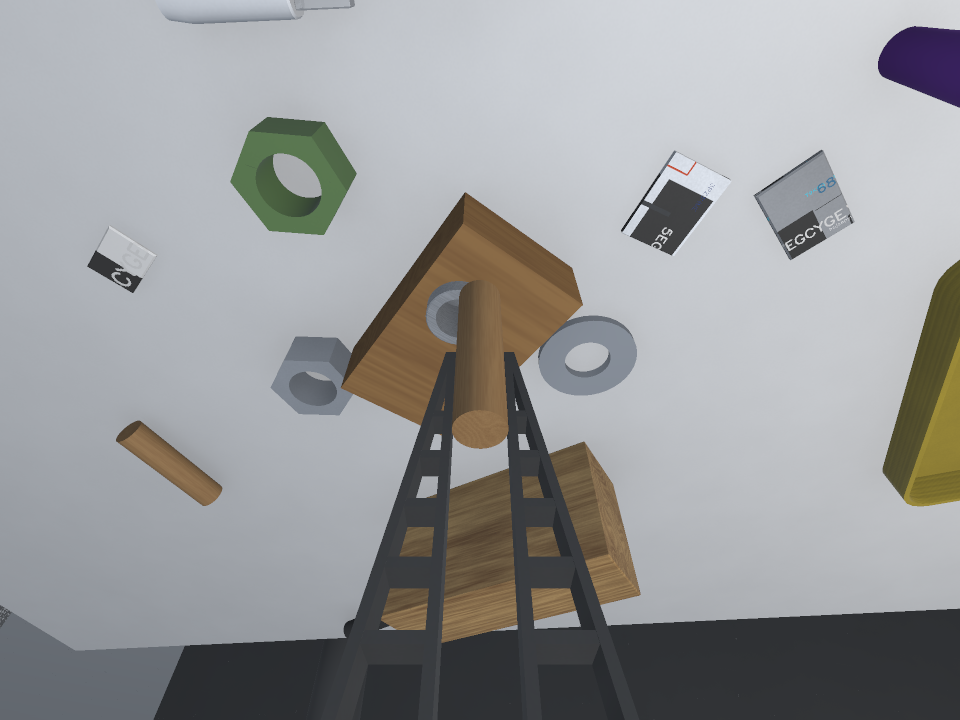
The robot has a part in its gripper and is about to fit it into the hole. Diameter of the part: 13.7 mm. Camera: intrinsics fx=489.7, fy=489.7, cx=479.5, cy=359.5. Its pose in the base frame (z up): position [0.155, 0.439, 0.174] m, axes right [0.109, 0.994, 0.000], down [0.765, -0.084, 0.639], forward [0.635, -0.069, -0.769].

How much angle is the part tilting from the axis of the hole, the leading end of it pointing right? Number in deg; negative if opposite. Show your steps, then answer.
Leading end at [479, 297]
50 mm back along its center line: [480, 403]
If it were straight, that would be at [479, 403]
The difference has a component of 0.5 px right
At about 3.91 px/mm, that's 0.5 / 3.91 = 0.1 mm
Its tail end leans asin(0.1 / 50) = 0° that way
Final answer: 0
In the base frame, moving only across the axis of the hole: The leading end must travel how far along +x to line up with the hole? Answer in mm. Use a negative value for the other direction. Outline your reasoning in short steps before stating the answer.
Move right ≈ -6.8 mm, along [0.15, 0.99, 0.00]
Move to the far side ≈ 10.1 mm, along [0.99, -0.15, 0.00]
x: -6.8 × 0.15 + 10.1 × 0.99 = 9.0 mm
Final answer: 9.0
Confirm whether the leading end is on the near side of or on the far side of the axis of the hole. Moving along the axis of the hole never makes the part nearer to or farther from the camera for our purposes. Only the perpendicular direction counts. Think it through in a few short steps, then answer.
Leading end at [479, 297], hole at [459, 319]
Gap along the axis ≈ 1.7 mm
Pushed straight in, it lands at [479, 295]
Its miss has a component of 24.7 px to the near side
Scale that way ≈ 2.44 px/mm
Offset = 24.7 / 2.44 = 10.1 mm
Final answer: Near side
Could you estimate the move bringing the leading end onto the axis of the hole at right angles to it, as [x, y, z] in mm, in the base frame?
[9.0, -8.3, 0.0]
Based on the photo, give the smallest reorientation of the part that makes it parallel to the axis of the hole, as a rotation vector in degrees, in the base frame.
[0, 0, 0]
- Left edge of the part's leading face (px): [459, 297]
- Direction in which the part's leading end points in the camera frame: [0.00, -0.64, 0.77]
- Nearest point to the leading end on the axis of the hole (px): [458, 321]
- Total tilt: 0 degrees
